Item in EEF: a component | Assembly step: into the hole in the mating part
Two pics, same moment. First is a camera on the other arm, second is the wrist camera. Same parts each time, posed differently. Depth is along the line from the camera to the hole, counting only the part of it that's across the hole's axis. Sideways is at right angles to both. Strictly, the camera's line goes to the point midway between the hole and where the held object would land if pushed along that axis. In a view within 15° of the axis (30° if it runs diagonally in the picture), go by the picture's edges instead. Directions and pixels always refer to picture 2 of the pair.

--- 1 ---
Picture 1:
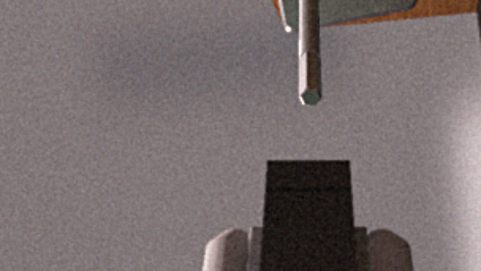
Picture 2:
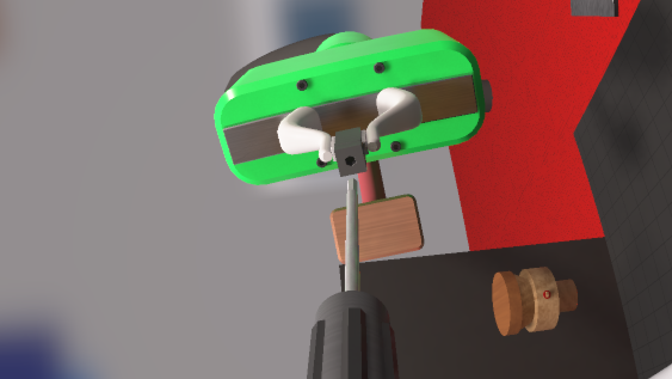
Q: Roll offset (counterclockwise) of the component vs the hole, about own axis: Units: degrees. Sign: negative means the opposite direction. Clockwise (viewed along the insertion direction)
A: -23
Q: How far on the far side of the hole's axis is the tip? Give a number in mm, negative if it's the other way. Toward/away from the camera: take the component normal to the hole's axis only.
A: +1.0
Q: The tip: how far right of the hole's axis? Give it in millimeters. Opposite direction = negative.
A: +0.5
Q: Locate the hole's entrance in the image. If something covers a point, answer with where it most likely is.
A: (350, 161)
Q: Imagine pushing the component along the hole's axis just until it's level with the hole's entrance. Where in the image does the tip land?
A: (352, 163)

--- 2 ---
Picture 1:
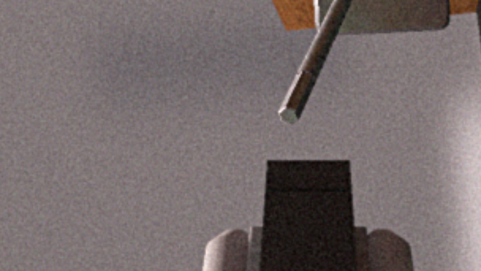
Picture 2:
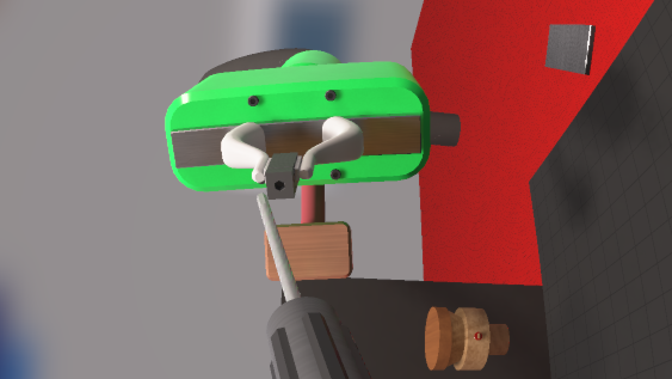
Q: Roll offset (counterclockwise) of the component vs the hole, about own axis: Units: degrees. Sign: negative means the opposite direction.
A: -17
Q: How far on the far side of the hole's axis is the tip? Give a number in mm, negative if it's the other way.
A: -2.4
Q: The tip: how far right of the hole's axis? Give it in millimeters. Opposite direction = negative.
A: -4.3
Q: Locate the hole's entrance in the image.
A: (279, 185)
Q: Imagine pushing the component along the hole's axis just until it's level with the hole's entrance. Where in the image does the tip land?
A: (270, 175)
